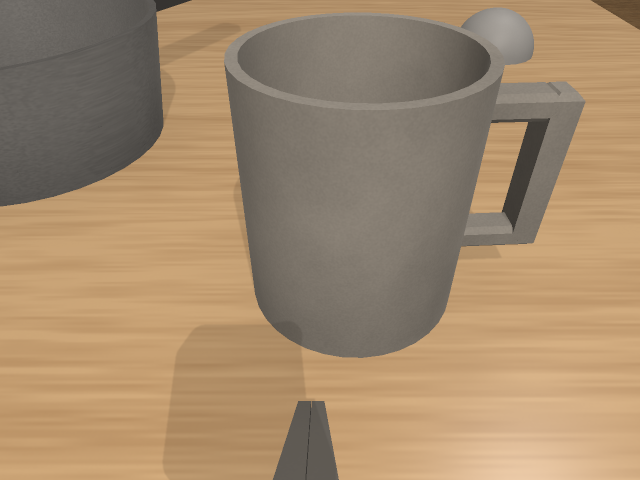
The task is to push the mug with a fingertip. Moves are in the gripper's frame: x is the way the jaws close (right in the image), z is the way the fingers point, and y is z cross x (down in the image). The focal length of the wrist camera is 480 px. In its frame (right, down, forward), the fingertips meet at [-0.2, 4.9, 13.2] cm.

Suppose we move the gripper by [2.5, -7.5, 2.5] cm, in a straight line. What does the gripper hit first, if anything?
The mug
